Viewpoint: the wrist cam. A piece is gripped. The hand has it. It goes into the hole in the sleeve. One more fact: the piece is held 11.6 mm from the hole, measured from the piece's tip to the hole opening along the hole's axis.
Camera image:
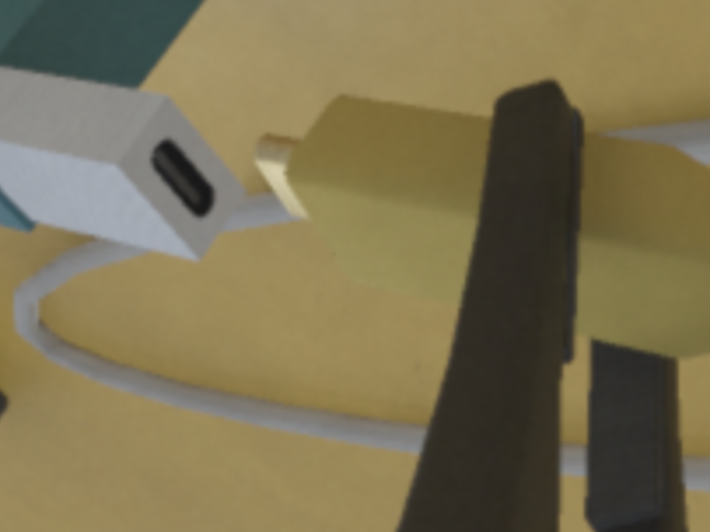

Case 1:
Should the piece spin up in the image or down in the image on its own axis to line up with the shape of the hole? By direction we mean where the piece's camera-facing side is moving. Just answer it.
down
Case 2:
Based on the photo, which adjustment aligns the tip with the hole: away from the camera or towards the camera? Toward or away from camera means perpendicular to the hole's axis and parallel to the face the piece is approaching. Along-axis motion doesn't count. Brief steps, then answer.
Tip at [280, 175], hole at [184, 178]
Gap along the axis ≈ 11.6 mm
Pushed straight in, it lands at [180, 155]
Its miss has a component of 9.1 px towards the camera
Scale that way ≈ 9.19 px/mm
Offset = 9.1 / 9.19 = 1.0 mm
Answer: away
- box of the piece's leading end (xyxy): [251, 133, 308, 216]
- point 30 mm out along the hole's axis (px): [463, 236]
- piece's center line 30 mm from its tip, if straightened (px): [589, 235]
